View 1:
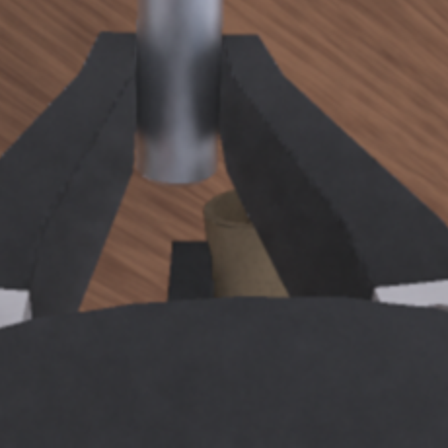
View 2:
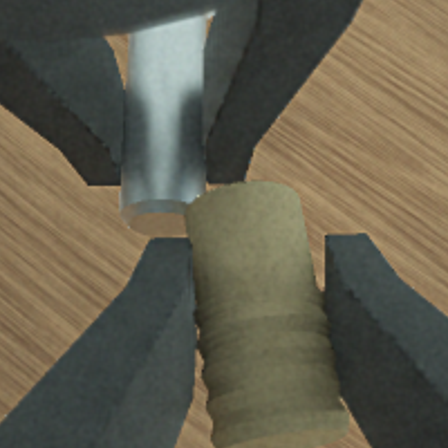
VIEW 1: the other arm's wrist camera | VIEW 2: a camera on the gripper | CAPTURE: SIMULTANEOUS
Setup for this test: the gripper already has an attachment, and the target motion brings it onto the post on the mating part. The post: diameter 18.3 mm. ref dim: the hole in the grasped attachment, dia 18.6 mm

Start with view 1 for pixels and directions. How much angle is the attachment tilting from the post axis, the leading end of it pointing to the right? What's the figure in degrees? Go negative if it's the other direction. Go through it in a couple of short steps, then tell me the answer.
Leading end at (256, 204)
20 mm back along its center line: (263, 284)
If it were straight, that would be at (251, 282)
The difference has a component of 11.4 px to the right
At about 4.53 px/mm, that's 11.4 / 4.53 = 2.5 mm
Its tail end leans asin(2.5 / 20) = 7° that way, so its leading end points to the left
So: -7

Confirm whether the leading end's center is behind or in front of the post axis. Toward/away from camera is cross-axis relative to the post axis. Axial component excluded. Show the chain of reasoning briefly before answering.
View 1: leading end at (256, 204), post at (176, 174)
View 2: leading end at (242, 208), post at (162, 225)
Let g be the gap along the axis, d the offset away from view 1's camera, and s the offset to the right in view 1
s ≈ 17.5 mm
In view 1 it looks 6.5 mm out along the axis: 0.91 g - 0.41 d + 0.02 s = 6.5
In view 2 it looks -3.6 mm out along the axis: 0.93 g + 0.36 d - 0.06 s = -3.6
Solving: g = 1.6 mm, d = -11.3 mm
So: in front

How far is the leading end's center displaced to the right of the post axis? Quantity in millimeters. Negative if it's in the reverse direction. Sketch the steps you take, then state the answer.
Leading end at (256, 204), post at (176, 174)
Gap along the axis ≈ 1.6 mm
Pushed straight on, it lands at (256, 197)
Its miss has a component of 80.7 px to the right
Scale that way ≈ 4.6 px/mm
Offset = 80.7 / 4.6 = 17.5 mm
So: 17.5
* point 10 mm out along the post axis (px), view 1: (176, 212)
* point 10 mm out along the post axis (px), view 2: (162, 270)
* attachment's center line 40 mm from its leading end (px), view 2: (276, 408)
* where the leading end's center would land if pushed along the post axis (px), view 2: (241, 200)
